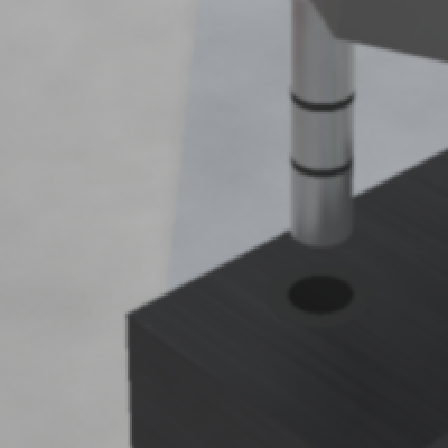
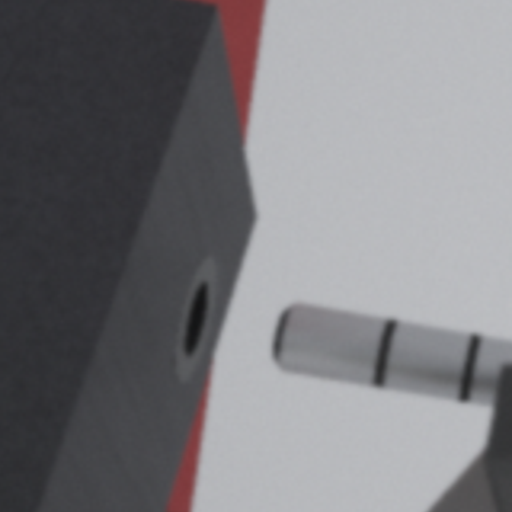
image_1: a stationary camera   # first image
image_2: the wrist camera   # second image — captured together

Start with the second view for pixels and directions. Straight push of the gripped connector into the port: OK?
Yes. It's lined up and straight, so slide it straight in.
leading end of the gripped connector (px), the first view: [321, 236]
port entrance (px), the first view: [320, 294]
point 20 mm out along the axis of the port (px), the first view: [322, 127]
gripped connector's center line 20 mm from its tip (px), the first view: [323, 64]
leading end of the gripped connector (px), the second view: [278, 334]
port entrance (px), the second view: [196, 319]
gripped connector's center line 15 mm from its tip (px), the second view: [448, 364]
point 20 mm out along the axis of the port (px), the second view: [425, 359]
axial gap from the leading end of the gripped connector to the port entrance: 7.1 mm
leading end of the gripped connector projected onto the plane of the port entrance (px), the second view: [196, 320]
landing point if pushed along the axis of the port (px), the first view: [320, 294]
